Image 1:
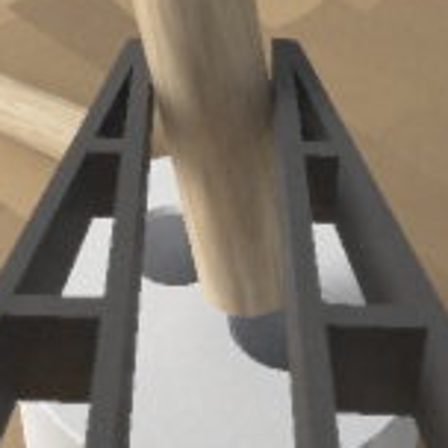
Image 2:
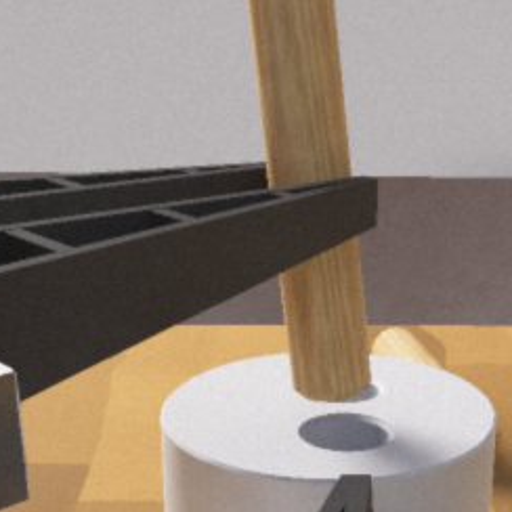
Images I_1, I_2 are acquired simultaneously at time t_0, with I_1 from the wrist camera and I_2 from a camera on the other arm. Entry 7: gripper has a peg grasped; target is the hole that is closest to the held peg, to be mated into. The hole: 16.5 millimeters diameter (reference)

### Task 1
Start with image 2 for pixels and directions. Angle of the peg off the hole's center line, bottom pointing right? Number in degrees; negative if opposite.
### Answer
+7
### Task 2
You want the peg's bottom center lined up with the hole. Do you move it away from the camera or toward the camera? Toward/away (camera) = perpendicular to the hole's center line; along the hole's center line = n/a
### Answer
toward
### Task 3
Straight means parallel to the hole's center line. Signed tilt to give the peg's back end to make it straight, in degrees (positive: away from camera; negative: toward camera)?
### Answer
-6°
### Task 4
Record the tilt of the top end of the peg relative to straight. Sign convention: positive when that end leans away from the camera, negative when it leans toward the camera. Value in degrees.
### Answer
6°
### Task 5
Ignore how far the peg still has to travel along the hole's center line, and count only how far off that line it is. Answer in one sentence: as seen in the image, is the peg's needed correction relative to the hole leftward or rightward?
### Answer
Its needed correction is rightward.
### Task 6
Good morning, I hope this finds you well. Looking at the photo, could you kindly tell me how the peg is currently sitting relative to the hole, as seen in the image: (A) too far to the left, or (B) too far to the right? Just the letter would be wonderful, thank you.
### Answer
A
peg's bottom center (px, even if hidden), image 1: (251, 284)
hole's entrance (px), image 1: (288, 321)
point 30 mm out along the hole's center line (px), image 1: (297, 171)
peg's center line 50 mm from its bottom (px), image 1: (197, 13)
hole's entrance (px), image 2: (346, 431)
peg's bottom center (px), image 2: (333, 393)
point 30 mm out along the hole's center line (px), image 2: (349, 279)
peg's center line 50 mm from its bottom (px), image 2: (304, 129)
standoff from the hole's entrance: 5.6 mm
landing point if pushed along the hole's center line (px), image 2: (332, 420)
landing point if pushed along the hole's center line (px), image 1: (250, 310)
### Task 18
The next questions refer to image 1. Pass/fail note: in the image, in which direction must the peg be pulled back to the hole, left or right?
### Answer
Right
